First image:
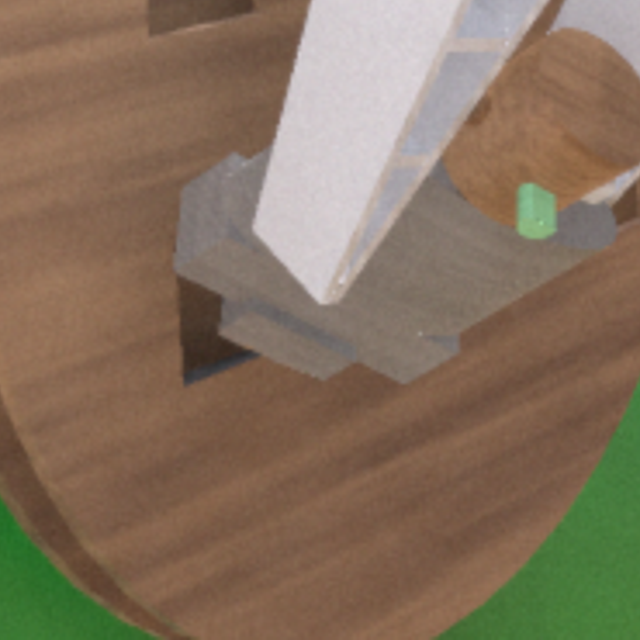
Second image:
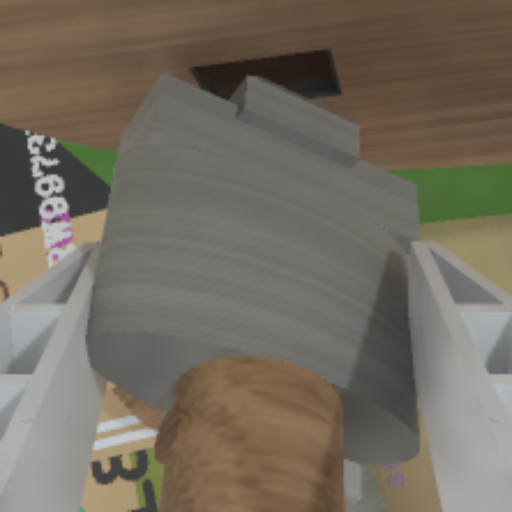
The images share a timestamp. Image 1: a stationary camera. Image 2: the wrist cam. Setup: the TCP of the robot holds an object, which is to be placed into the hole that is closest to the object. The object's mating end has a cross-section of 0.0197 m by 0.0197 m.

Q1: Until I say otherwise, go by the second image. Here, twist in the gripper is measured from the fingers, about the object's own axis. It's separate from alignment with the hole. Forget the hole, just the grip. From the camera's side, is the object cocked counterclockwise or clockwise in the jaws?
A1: clockwise
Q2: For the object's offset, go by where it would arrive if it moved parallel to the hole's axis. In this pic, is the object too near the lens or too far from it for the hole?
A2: Too far
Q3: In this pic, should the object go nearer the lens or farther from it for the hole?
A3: Nearer
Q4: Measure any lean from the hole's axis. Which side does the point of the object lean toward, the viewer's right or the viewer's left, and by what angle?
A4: The viewer's right, 5°
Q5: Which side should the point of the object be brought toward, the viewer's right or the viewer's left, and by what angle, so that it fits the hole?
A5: The viewer's left, 5°
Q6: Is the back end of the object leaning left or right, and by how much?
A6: Left, 5°
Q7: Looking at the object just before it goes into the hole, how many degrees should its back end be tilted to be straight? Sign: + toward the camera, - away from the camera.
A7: -29°
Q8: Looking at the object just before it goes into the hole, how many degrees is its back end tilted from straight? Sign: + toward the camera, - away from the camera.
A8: +29°
